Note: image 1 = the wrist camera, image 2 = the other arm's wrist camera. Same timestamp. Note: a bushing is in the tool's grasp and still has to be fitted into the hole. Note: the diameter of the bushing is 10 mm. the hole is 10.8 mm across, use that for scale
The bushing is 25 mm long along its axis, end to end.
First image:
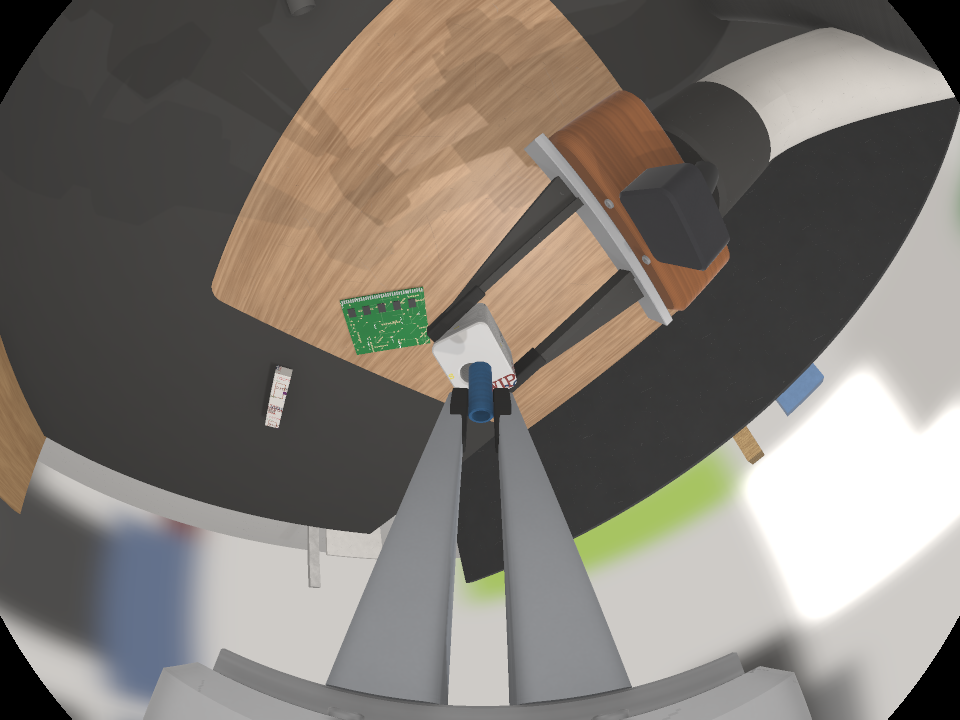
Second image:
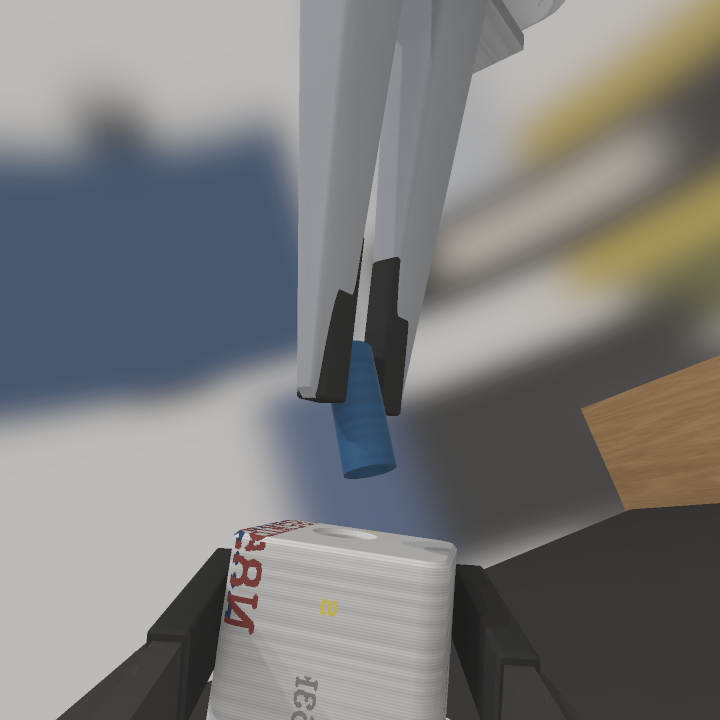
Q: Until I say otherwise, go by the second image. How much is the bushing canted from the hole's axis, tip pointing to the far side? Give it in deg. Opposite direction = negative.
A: -14
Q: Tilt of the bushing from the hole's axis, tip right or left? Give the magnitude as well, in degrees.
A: right, 16°
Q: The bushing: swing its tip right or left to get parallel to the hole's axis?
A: left
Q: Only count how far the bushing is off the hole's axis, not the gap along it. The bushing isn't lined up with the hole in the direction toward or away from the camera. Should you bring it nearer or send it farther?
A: Farther
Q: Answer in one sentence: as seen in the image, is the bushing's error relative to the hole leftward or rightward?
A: Its error is rightward.
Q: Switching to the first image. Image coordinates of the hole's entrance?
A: (470, 374)
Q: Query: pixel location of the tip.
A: (480, 369)
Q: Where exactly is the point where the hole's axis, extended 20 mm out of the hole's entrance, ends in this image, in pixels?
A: (469, 395)
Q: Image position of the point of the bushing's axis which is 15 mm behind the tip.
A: (480, 396)
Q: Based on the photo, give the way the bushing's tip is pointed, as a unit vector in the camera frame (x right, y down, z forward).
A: [-0.01, -0.71, 0.70]
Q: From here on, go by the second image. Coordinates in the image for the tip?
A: (370, 471)
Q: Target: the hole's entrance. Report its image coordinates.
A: (345, 533)
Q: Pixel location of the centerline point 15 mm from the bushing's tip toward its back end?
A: (355, 395)
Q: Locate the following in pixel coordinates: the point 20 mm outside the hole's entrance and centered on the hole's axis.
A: (356, 430)
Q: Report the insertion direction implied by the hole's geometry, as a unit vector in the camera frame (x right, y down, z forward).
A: [-0.11, 0.97, -0.20]
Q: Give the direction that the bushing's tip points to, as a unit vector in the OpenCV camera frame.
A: [0.18, 0.89, -0.41]
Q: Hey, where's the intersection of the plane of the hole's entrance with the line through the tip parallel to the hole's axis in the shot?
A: (363, 542)
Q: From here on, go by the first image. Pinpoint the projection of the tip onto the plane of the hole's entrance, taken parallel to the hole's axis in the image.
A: (480, 357)
